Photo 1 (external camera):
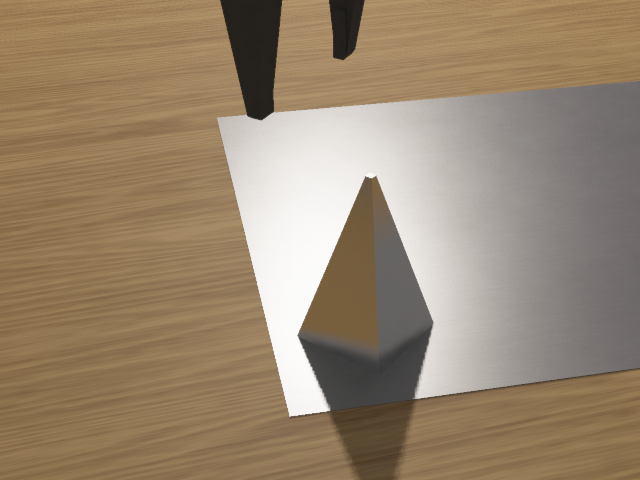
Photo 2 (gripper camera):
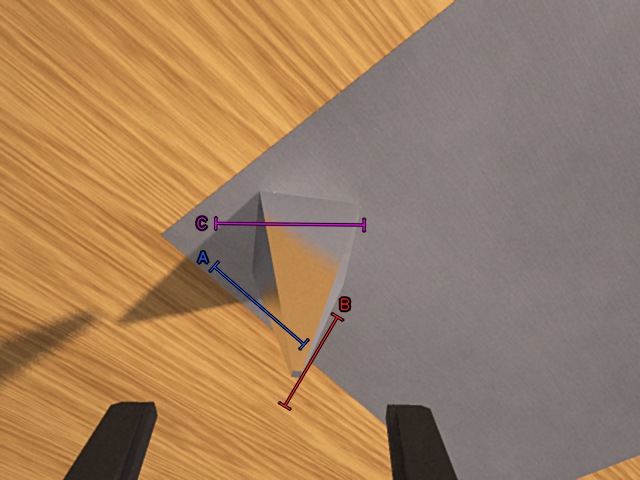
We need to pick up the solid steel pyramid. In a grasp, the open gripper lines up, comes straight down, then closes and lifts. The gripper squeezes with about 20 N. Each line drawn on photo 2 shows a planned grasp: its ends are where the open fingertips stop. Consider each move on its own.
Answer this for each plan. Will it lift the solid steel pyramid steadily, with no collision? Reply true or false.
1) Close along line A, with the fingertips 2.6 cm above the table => false
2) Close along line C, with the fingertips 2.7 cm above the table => false
